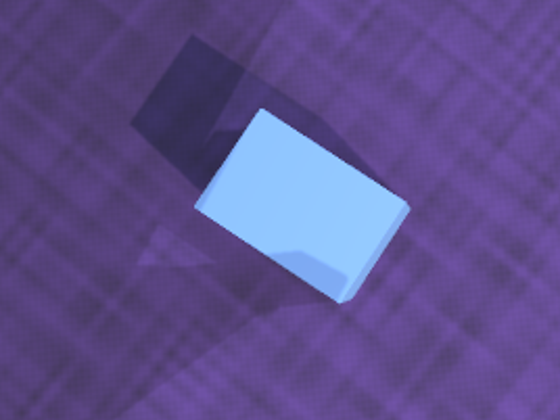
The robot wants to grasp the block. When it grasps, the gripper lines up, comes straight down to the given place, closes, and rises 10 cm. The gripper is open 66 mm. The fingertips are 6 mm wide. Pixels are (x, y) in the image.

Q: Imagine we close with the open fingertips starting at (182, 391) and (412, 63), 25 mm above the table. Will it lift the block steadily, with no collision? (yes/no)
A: no
